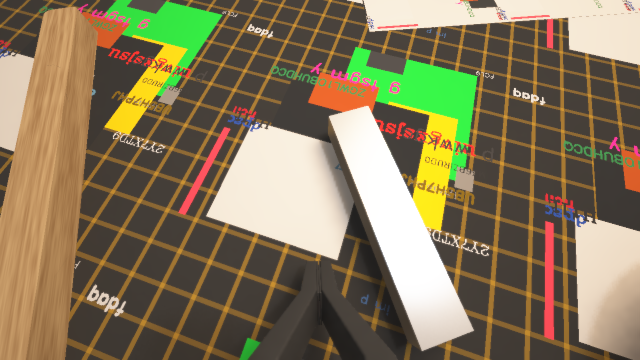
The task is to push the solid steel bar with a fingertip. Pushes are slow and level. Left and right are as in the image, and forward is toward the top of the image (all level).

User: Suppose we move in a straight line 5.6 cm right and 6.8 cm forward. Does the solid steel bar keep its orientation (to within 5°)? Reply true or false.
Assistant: false
